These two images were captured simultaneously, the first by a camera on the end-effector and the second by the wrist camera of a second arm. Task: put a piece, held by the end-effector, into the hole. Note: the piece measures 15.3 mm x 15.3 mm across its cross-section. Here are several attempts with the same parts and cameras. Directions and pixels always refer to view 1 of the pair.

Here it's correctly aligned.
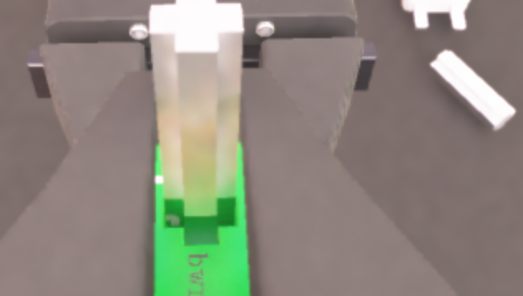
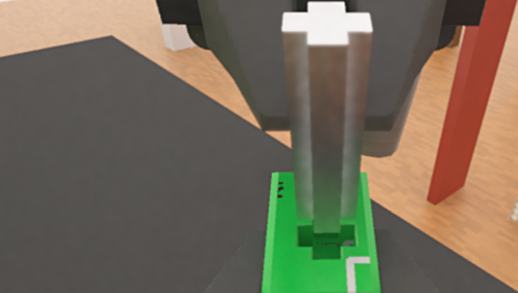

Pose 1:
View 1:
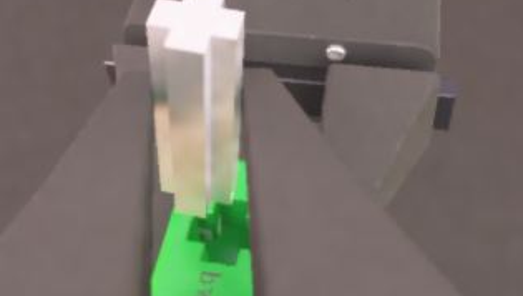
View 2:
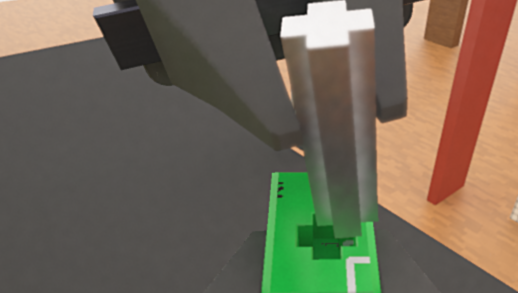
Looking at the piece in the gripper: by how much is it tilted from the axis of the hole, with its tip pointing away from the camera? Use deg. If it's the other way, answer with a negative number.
+2
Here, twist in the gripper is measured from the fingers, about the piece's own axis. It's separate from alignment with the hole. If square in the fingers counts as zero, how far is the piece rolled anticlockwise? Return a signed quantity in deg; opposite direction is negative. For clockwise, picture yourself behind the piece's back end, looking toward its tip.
-15
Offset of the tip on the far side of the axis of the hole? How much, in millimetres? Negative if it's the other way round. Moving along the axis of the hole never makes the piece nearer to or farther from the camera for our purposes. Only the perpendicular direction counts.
+4.6
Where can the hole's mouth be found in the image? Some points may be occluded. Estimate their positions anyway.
(225, 229)
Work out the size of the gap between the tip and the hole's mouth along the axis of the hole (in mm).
11.9 mm

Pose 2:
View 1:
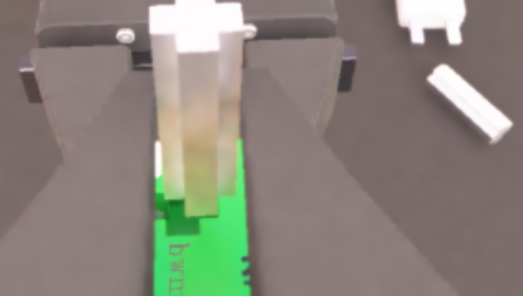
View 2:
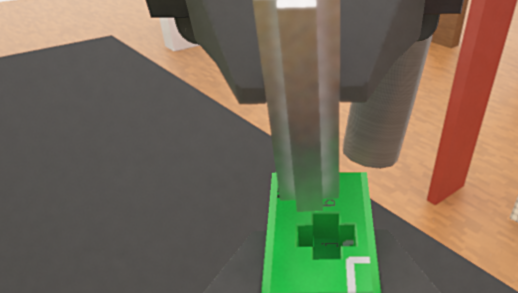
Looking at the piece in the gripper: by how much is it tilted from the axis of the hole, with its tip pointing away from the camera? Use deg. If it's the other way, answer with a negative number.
+3
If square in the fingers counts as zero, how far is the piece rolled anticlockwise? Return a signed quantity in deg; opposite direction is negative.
+1
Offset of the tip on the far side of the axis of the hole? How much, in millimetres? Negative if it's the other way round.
-4.7
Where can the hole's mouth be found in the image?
(182, 203)
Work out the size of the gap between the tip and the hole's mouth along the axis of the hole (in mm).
13.0 mm

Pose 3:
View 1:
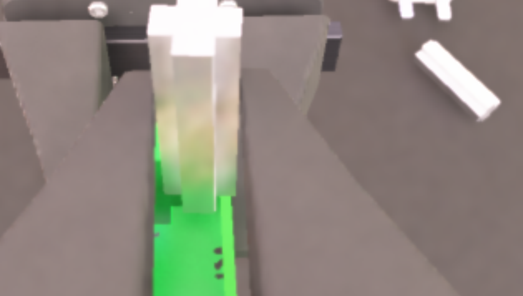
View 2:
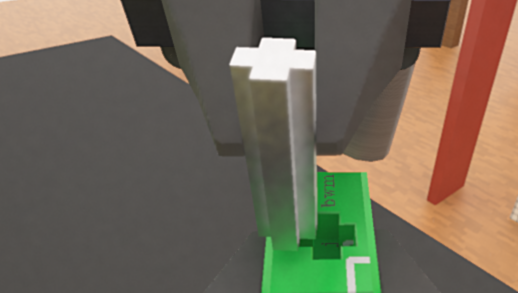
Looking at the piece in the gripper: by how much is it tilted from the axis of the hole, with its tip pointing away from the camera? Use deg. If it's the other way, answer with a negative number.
+2
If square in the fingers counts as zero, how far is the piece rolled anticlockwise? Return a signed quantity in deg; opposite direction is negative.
-4
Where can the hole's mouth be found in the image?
(153, 190)
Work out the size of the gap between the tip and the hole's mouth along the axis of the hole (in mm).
2.9 mm

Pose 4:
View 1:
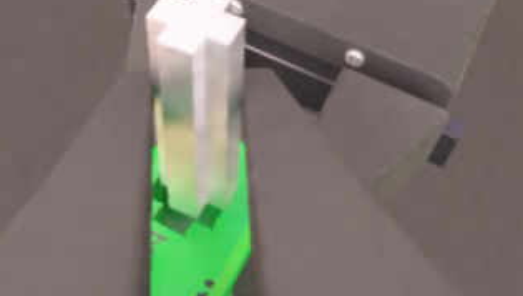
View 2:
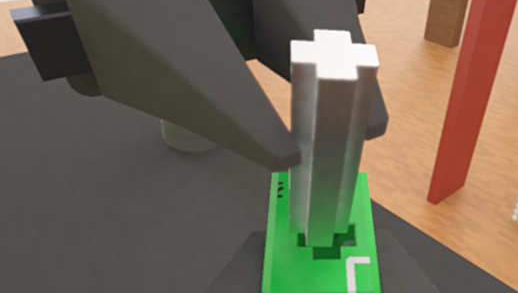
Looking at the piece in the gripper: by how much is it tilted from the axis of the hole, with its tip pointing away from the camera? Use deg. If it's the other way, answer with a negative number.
-4
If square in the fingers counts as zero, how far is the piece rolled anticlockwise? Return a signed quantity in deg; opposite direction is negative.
-28
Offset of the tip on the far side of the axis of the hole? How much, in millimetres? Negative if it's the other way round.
-0.3
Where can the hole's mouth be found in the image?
(187, 197)
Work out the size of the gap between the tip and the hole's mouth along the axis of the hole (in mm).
6.1 mm
